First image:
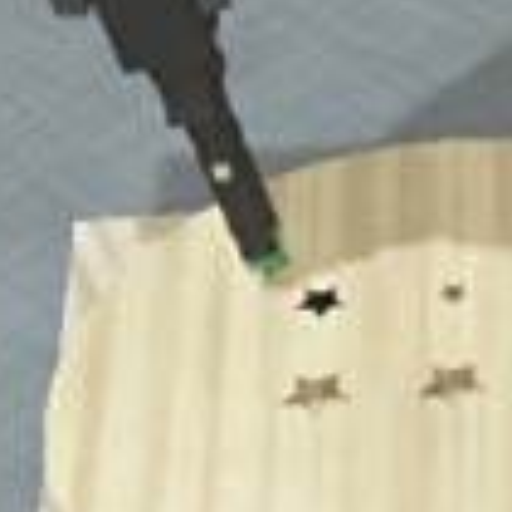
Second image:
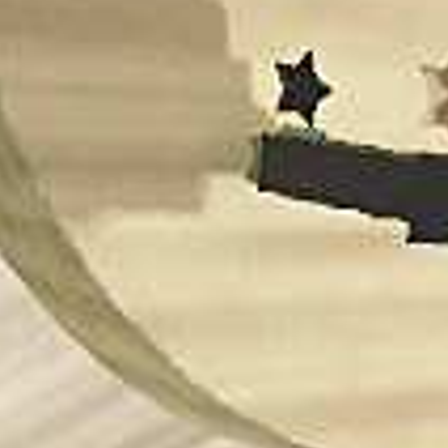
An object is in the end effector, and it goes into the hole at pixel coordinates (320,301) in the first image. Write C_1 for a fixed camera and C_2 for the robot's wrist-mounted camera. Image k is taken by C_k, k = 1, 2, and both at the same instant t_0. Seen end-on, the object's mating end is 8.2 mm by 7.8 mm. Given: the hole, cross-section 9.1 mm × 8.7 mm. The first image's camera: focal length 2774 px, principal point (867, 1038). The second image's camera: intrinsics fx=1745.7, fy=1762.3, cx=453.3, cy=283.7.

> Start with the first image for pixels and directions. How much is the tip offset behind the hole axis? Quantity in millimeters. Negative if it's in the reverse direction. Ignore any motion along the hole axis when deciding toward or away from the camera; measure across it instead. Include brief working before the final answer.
The first image: tip at (271, 265), hole at (320, 301)
The second image: tip at (270, 159), hole at (301, 88)
Let g be the gap along the axis, d the offset away from the first image's camera, and s the offset to the right in the first image
s ≈ -7.1 mm
In the first image it looks 7.3 mm out along the axis: 0.79 g + 0.61 d + 0.01 s = 7.3
In the second image it looks -4.5 mm out along the axis: 0.63 g - 0.77 d - 0.02 s = -4.5
Solving: g = 2.9 mm, d = 8.4 mm
Final answer: +8.4
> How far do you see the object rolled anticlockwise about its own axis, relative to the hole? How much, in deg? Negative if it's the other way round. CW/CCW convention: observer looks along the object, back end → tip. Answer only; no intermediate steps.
-2
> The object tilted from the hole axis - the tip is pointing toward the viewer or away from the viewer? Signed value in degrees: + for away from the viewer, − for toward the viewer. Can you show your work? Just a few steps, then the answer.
If it were straight, the object would be seen about 53° from end-on
It's seen about 57° from end-on
Its back end leans 57 - 53 = 4° away from the viewer, so its tip points toward the viewer
Final answer: -4
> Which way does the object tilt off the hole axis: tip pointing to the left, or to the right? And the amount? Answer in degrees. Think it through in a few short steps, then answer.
Tip at (271, 265)
50 mm back along its center line: (164, 12)
If it were straight, that would be at (214, 11)
The difference has a component of 49.5 px to the left
At about 6.25 px/mm, that's 49.5 / 6.25 = 7.9 mm
Its back end leans asin(7.9 / 50) = 9° that way, so its tip points to the right
Final answer: 9 degrees right
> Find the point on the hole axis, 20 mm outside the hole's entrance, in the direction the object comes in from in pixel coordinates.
(300, 206)
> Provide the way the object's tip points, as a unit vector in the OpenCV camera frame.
[0.18, 0.60, 0.78]
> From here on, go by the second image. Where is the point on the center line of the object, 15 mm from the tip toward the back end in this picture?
(352, 175)
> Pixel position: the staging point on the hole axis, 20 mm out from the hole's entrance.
(418, 74)
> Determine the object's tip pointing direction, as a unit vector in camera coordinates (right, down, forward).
[-0.66, -0.17, 0.73]
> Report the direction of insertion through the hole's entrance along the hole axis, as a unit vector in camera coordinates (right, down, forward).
[-0.69, 0.00, 0.72]
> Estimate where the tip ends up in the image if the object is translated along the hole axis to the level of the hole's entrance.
(254, 160)
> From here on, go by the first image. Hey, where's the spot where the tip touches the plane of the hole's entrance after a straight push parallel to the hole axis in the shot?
(274, 278)
